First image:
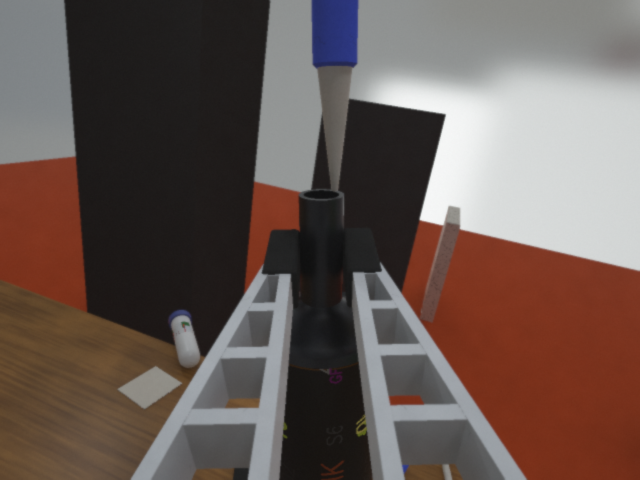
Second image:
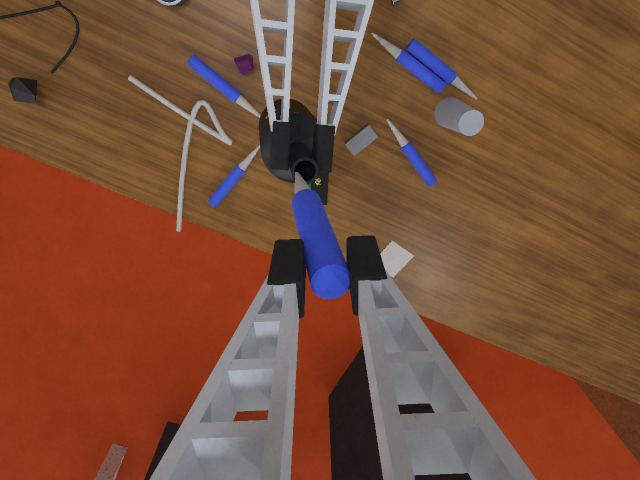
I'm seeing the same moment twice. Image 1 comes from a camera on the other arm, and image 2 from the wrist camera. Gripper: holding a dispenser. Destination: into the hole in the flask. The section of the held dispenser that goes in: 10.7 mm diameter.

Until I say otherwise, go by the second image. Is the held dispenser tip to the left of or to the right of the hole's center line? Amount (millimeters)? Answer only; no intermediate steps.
Left, 4.6 mm
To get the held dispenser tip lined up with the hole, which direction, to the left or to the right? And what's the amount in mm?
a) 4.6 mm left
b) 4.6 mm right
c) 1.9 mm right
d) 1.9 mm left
b
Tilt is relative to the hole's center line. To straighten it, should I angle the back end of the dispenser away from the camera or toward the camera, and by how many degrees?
Toward the camera, 3 degrees
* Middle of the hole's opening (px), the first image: (321, 194)
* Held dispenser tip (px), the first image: (334, 190)
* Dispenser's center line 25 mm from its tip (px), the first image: (334, 111)
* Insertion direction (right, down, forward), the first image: [0.00, 0.93, 0.36]
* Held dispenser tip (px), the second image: (296, 173)
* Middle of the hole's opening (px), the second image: (305, 171)
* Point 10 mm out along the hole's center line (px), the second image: (307, 176)
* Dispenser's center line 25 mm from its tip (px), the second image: (302, 191)
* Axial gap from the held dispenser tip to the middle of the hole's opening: 0.9 mm
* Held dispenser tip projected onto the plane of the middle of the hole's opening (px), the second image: (296, 173)
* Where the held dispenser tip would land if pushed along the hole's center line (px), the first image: (334, 193)
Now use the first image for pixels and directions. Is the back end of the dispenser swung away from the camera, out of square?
Yes
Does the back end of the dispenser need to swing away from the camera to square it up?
No
